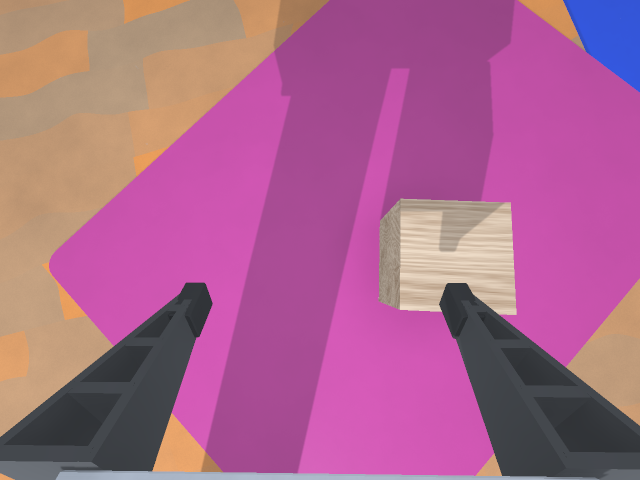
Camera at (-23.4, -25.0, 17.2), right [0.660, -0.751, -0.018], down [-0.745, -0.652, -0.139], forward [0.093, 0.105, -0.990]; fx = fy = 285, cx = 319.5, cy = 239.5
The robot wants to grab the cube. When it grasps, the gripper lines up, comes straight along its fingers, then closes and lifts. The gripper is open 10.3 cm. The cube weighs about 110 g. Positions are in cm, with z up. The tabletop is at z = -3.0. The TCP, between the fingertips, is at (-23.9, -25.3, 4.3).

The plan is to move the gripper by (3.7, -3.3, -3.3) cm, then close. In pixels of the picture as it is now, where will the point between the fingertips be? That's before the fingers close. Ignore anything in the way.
(413, 279)

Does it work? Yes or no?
Yes
